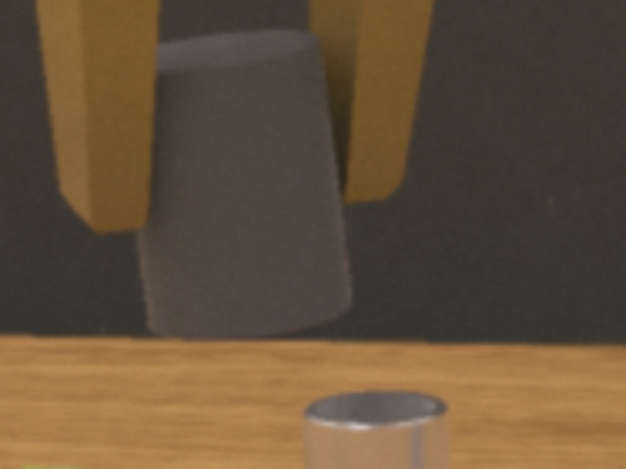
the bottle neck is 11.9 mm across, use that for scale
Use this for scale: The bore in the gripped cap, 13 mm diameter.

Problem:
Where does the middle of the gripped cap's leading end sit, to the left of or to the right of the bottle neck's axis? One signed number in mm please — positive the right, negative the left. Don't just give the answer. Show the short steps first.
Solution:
Bottom at [251, 315], bottle neck at [375, 407]
Gap along the axis ≈ 2.4 mm
Pushed straight on, it lands at [252, 342]
Its miss has a component of 119.7 px to the left
Scale that way ≈ 11.86 px/mm
Offset = 119.7 / 11.86 = 10.1 mm
So: -10.1
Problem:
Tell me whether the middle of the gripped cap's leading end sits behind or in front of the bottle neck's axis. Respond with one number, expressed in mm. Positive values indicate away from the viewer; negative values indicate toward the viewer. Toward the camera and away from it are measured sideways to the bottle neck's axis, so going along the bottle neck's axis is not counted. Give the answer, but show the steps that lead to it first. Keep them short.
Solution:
Bottom at [251, 315], bottle neck at [375, 407]
Gap along the axis ≈ 2.4 mm
Pushed straight on, it lands at [252, 342]
Its miss has a component of 69.8 px away from the viewer
Scale that way ≈ 2.77 px/mm
Offset = 69.8 / 2.77 = 25.2 mm
So: 25.2
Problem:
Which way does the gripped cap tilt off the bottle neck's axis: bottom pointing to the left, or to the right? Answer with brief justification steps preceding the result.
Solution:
Bottom at [251, 315]
20 mm back along its center line: [222, 91]
If it were straight, that would be at [240, 89]
The difference has a component of 18.9 px to the left
At about 11.61 px/mm, that's 18.9 / 11.61 = 1.6 mm
Its top leans asin(1.6 / 20) = 5° that way, so its bottom points to the right
So: right
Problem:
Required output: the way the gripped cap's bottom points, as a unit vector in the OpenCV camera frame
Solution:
[0.12, 0.96, 0.25]
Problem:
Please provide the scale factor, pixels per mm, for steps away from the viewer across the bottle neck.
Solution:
3.0
